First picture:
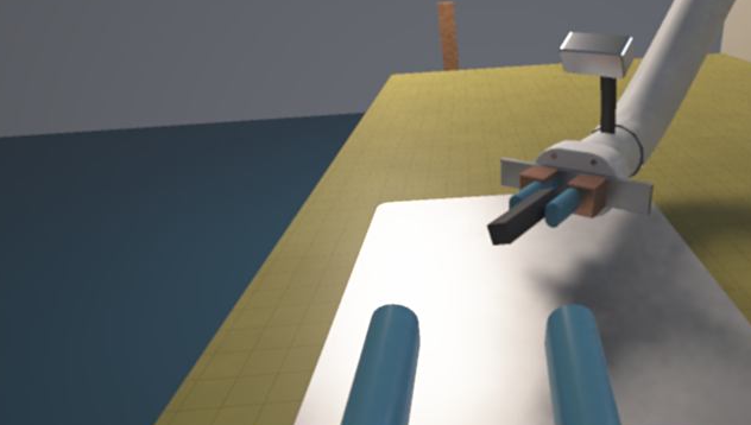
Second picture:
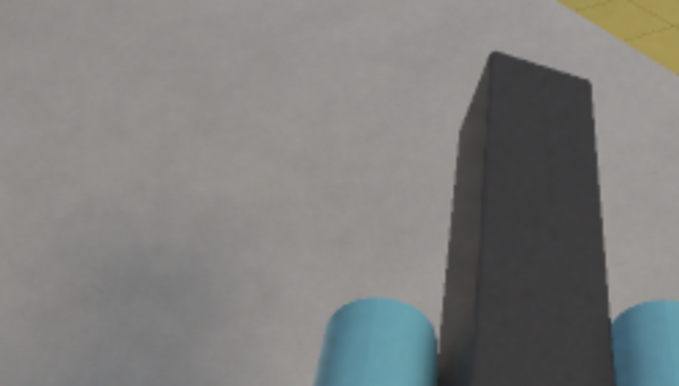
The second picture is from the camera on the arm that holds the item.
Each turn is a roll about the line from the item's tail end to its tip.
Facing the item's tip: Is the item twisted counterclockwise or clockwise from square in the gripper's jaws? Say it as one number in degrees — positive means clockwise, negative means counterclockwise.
-19.0

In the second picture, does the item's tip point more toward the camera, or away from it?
Away

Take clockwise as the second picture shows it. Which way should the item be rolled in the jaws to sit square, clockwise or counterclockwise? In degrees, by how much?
Counterclockwise, 19.0 deg

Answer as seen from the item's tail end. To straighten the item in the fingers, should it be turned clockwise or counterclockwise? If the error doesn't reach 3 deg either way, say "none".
Counterclockwise

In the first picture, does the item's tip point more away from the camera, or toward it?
Toward
